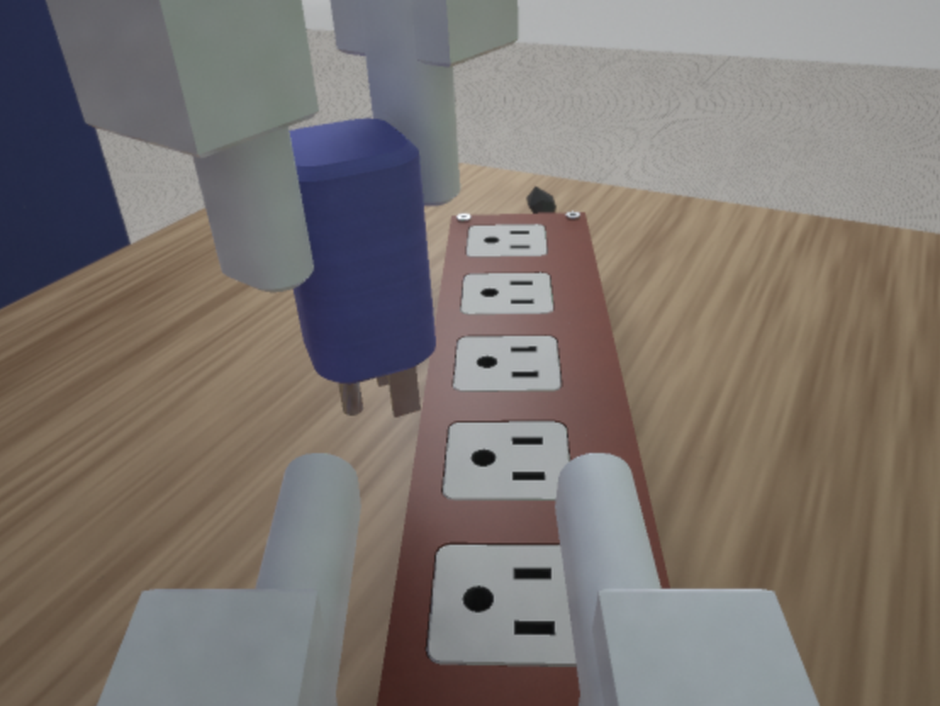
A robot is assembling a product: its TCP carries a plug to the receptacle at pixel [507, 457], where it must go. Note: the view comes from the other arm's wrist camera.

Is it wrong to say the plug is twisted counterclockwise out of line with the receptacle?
No

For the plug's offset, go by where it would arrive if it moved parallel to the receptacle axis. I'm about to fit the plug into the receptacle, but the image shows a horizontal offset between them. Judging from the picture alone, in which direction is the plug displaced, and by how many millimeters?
Left, 30.1 mm.

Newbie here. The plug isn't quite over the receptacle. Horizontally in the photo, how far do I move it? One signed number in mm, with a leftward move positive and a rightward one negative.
-30.1 mm
